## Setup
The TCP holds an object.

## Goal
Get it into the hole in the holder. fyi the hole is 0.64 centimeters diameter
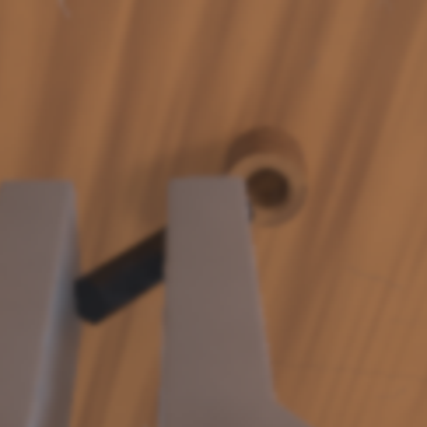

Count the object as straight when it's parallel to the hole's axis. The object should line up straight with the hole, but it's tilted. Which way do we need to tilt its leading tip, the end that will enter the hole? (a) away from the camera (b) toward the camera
b

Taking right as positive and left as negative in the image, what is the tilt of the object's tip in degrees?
34°

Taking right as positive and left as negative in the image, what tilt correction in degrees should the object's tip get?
-34°

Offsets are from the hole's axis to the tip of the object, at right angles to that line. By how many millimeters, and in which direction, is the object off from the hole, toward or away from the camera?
0.9 mm toward the camera

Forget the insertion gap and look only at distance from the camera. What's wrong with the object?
Too close to the camera.

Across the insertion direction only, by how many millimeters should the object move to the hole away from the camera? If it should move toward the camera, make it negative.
+0.9 mm

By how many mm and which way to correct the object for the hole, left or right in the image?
4.1 mm right

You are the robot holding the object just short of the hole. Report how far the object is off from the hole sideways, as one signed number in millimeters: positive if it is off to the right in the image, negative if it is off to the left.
-4.1 mm
